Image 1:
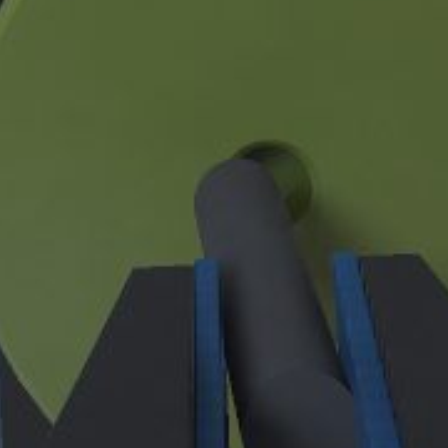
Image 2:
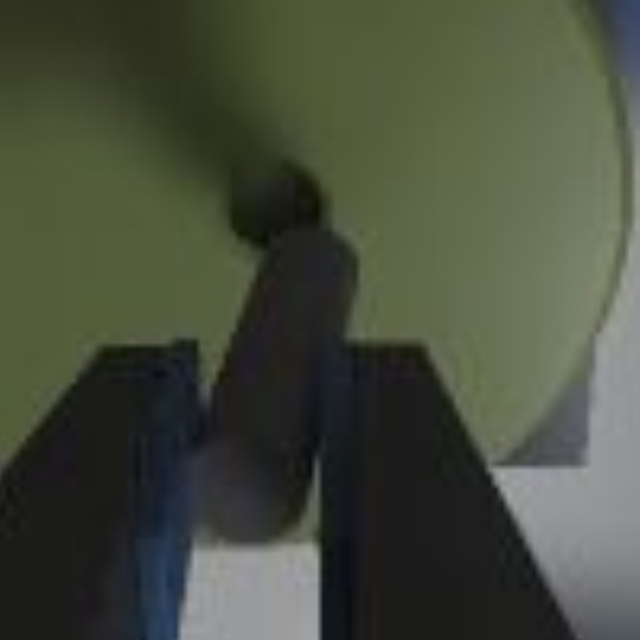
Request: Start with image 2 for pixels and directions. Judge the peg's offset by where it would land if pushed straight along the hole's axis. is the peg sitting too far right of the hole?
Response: yes
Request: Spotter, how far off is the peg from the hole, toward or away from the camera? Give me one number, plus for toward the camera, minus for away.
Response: -3 mm
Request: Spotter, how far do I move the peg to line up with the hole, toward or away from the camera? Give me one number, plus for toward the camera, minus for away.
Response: +3 mm
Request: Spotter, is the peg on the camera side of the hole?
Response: No
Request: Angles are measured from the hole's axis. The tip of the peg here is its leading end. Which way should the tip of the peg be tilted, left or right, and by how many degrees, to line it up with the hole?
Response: Left, 6 degrees
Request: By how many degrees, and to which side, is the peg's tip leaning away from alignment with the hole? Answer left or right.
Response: 6 degrees, right
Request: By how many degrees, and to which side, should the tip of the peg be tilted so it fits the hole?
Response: 6° to the left
